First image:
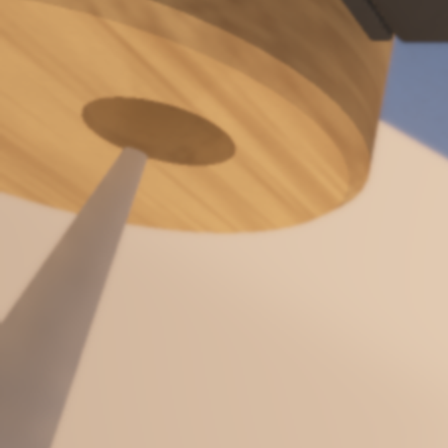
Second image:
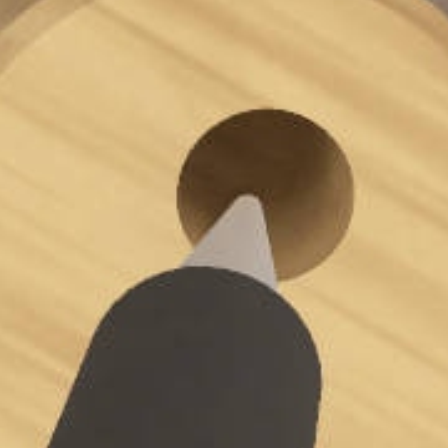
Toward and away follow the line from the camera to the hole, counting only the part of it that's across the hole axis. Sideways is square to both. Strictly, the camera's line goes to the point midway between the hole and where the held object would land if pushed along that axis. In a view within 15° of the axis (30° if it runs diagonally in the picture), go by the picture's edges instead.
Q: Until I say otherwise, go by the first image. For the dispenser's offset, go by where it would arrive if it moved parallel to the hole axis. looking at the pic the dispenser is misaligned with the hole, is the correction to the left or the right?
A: to the right
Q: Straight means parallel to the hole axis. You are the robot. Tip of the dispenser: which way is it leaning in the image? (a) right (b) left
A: a
